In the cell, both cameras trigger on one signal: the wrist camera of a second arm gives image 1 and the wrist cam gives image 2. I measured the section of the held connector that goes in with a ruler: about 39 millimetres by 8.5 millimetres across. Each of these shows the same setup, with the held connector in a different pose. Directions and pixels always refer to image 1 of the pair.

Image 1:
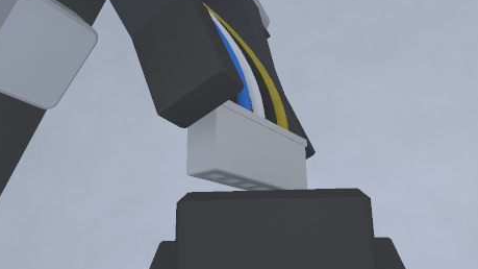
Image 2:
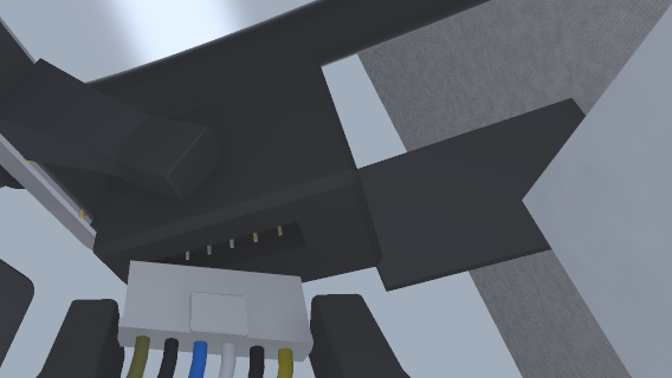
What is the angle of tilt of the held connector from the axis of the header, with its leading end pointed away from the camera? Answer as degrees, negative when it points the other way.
0

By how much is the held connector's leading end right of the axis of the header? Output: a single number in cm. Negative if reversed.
-0.01

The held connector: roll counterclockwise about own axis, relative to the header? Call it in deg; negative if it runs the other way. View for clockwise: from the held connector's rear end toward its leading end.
-33

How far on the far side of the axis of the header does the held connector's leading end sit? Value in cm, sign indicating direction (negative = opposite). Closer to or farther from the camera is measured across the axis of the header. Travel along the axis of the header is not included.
-0.22

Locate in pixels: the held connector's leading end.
(254, 187)

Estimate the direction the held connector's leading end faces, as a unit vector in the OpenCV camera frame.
[0.01, 0.96, -0.27]

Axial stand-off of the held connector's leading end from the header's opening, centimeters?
0.60 cm

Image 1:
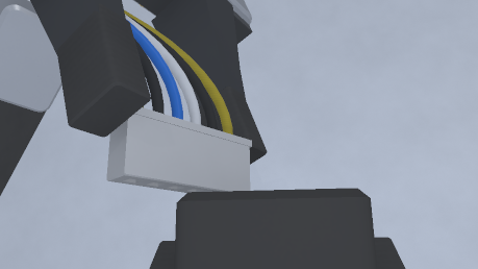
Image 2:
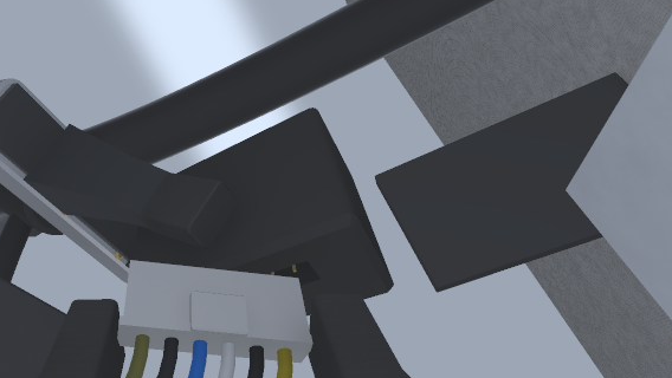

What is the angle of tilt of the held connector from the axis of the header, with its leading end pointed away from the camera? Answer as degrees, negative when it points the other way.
0

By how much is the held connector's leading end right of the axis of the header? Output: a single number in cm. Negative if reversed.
-1.79

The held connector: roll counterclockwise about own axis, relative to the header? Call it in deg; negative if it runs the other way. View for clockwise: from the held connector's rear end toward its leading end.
-42

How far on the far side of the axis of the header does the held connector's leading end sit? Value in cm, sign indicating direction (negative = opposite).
0.30

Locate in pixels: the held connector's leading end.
(185, 189)

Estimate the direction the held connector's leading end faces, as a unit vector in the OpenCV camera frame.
[0.01, 0.97, -0.26]

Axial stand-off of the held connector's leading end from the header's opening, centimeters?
0.65 cm

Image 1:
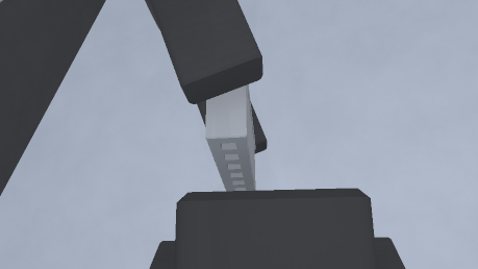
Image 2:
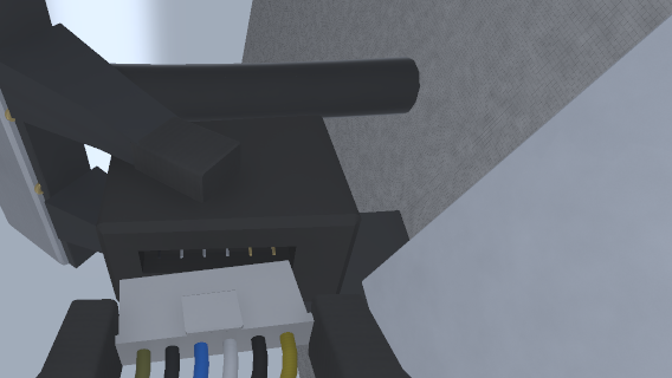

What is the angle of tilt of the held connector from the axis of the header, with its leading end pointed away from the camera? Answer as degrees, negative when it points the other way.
-7

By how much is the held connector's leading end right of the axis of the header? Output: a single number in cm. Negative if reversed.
-0.51

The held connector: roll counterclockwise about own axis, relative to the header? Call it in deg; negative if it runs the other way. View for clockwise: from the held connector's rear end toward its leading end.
0

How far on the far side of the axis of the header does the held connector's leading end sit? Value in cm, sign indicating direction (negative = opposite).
-0.27

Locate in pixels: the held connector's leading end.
(235, 171)

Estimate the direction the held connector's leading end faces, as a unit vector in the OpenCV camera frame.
[0.01, 0.93, -0.37]

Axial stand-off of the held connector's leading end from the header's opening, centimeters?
1.01 cm

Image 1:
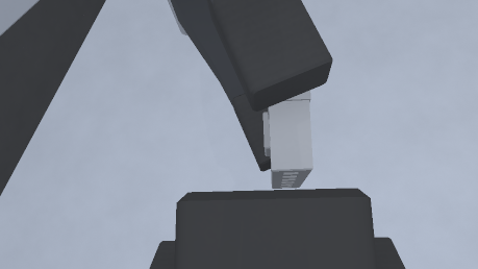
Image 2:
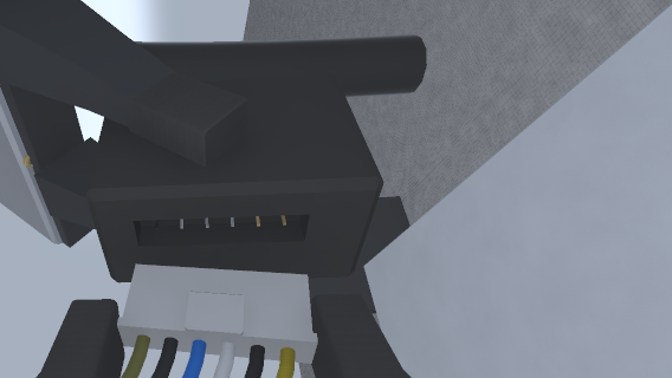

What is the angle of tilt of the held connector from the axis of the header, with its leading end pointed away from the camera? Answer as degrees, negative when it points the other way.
6

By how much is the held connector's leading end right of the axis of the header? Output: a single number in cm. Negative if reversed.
0.84

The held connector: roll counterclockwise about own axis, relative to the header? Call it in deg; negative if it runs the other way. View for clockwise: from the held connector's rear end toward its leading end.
0

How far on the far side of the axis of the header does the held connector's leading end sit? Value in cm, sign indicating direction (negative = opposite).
-0.06

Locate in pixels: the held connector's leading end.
(288, 181)

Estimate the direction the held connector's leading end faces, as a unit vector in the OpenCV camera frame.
[0.03, 0.99, -0.16]

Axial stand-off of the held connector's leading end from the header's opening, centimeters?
0.76 cm

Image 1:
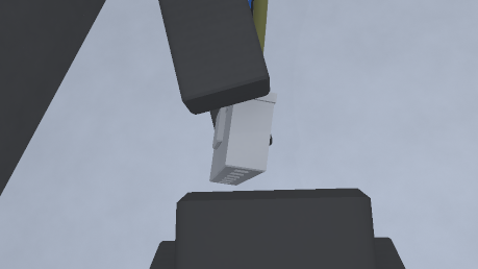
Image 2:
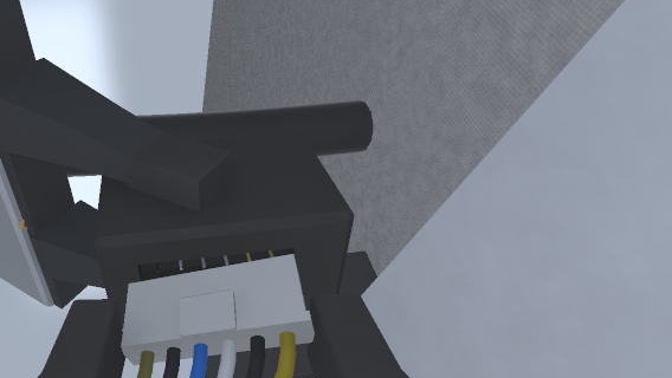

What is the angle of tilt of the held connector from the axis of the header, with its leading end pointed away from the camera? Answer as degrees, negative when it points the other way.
7

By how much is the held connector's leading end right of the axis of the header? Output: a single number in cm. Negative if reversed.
-0.58

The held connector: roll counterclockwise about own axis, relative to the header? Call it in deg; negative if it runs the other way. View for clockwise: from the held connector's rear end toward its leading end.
14

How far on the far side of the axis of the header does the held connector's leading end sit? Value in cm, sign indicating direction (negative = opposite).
-0.17

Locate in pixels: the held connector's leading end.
(232, 177)

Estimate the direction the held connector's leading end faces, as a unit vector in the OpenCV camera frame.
[-0.13, 0.98, -0.15]

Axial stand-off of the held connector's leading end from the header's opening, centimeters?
0.86 cm
